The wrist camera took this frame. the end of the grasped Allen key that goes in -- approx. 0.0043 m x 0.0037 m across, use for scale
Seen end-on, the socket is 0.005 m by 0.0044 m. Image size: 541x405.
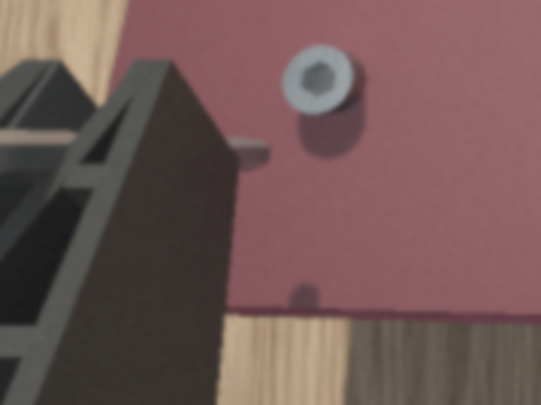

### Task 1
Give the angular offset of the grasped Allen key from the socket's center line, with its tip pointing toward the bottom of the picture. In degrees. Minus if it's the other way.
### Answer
1

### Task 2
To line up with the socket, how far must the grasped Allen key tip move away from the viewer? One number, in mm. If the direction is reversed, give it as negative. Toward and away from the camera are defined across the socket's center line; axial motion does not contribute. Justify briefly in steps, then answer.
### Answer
Tip at (255,154), socket at (317,79)
Gap along the axis ≈ 12.0 mm
Pushed straight in, it lands at (293,154)
Its miss has a component of 8.4 px away from the viewer
Scale that way ≈ 6.97 px/mm
Offset = 8.4 / 6.97 = 1.2 mm
Final answer: -1.2

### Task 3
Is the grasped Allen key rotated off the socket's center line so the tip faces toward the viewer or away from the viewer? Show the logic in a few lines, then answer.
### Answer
If it were straight, the grasped Allen key would be seen about 24° from end-on
It's seen about 17° from end-on
Its back end leans 24 - 17 = 7° toward the viewer, so its tip points away from the viewer
Final answer: Away

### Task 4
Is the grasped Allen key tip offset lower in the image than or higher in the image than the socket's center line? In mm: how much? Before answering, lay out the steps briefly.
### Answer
Tip at (255,154), socket at (317,79)
Gap along the axis ≈ 12.0 mm
Pushed straight in, it lands at (293,154)
Its miss has a component of 77.4 px toward the bottom of the picture
Scale that way ≈ 7.13 px/mm
Offset = 77.4 / 7.13 = 10.9 mm
Final answer: Lower, 10.9 mm
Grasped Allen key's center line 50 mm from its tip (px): (76,156)
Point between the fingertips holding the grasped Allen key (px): (137,111)
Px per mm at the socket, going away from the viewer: 6.9
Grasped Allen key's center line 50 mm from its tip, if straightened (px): (5,157)
